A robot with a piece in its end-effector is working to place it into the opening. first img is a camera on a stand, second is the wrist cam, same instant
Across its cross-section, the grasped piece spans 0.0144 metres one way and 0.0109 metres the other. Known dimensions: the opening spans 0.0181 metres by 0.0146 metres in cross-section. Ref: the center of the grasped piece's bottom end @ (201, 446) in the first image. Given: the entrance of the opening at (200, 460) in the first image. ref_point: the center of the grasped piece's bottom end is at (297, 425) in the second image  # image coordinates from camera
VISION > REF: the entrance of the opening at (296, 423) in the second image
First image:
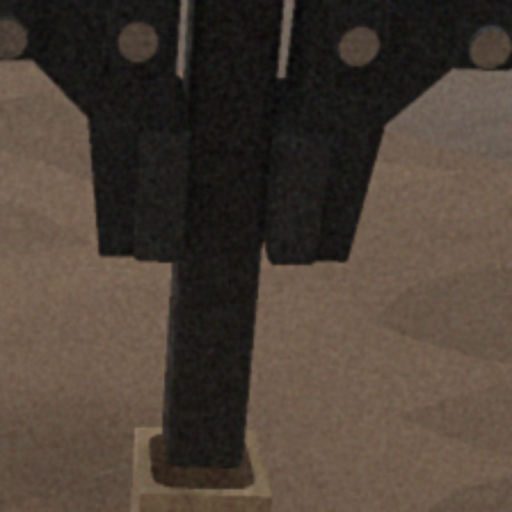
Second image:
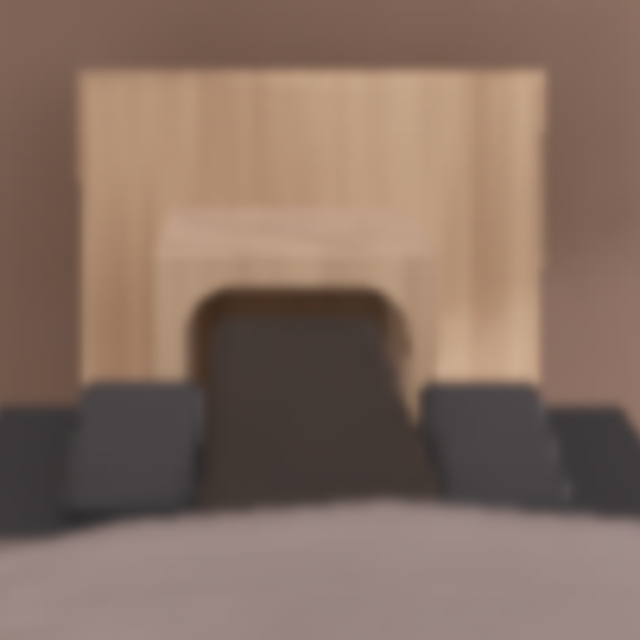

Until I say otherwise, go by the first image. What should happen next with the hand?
It's lined up and straight, so guide it straight in.
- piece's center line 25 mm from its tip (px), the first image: (213, 282)
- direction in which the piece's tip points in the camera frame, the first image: [-0.02, 0.89, 0.45]
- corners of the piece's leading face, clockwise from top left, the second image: (218, 321), (376, 321), (373, 527), (219, 527)
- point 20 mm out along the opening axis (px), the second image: (302, 480)
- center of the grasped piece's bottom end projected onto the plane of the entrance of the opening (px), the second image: (296, 420)
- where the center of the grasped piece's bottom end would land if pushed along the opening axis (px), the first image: (200, 459)
